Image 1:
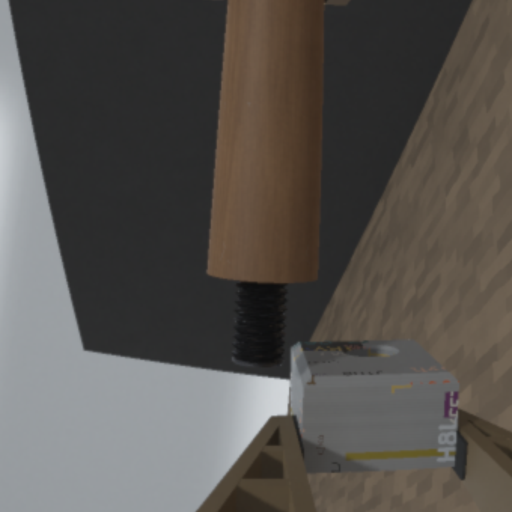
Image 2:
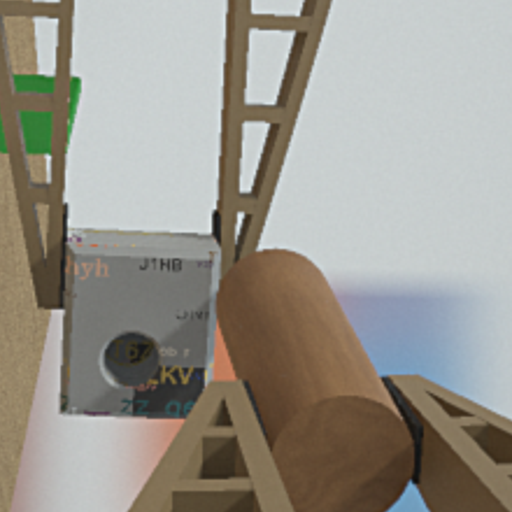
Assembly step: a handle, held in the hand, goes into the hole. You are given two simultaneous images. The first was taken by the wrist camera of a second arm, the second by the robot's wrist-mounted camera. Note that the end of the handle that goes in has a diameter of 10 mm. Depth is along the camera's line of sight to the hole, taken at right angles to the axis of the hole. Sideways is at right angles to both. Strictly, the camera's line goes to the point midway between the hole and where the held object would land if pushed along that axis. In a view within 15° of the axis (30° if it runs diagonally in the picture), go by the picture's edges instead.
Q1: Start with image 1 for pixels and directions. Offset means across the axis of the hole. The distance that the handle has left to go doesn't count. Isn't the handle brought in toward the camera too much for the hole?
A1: Yes

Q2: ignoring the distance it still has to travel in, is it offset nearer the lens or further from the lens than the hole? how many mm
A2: nearer the lens, 18.7 mm

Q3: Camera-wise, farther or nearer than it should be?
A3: Nearer

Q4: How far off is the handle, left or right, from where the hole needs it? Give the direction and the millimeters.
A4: 22.2 mm left

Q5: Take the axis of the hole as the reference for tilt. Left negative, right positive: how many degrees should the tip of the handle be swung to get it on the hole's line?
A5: 3°
